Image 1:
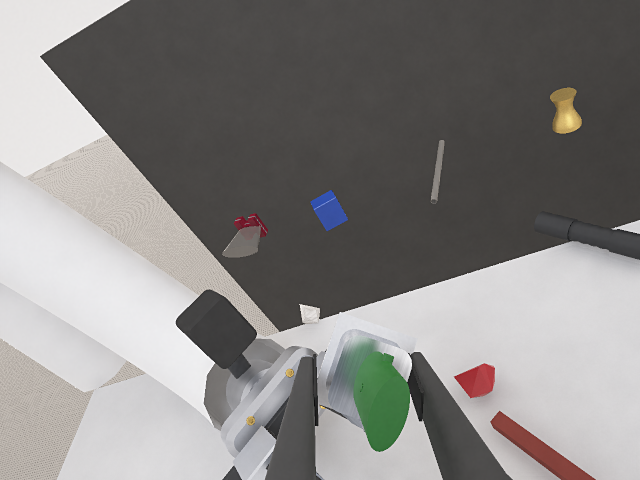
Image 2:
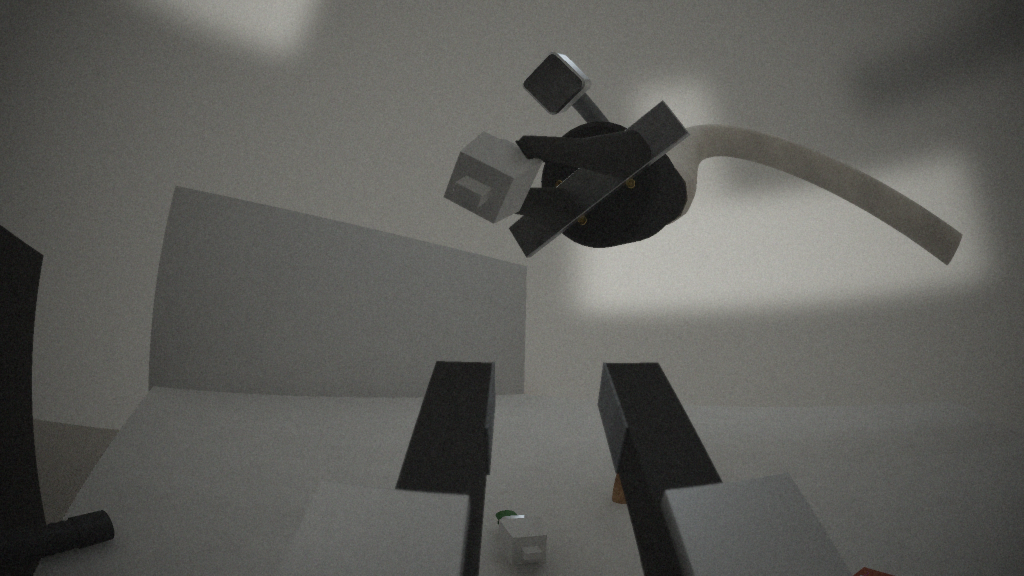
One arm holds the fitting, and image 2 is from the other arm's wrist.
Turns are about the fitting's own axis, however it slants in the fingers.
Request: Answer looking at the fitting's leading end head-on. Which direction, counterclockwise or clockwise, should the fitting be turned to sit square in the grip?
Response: clockwise
